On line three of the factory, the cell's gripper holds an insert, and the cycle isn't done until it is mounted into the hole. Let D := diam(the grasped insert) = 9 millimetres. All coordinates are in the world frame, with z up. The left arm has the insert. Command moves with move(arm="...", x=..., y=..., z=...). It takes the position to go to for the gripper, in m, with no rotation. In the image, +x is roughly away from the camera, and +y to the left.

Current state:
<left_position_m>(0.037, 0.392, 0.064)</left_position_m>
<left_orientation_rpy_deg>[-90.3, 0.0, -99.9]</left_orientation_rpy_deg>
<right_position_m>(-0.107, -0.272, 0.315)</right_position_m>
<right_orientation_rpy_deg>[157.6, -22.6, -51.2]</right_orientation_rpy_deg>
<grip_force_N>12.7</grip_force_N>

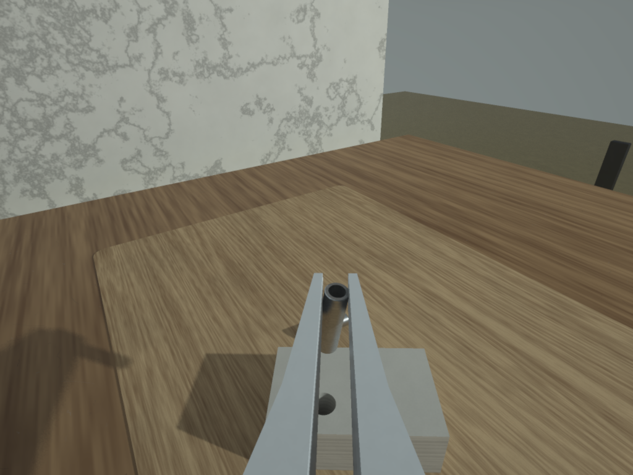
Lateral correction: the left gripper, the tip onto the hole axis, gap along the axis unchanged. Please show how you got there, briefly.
Now at (0.037, 0.392, 0.064)
Move by (0.002, 0.002, 0.000)
x: 0.037 + 0.002 = 0.039
y: 0.392 + 0.002 = 0.394
z: 0.064 + 0.000 = 0.064
So: move(arm="left", x=0.039, y=0.394, z=0.064)
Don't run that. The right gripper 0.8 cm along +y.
move(arm="right", x=-0.107, y=-0.264, z=0.315)
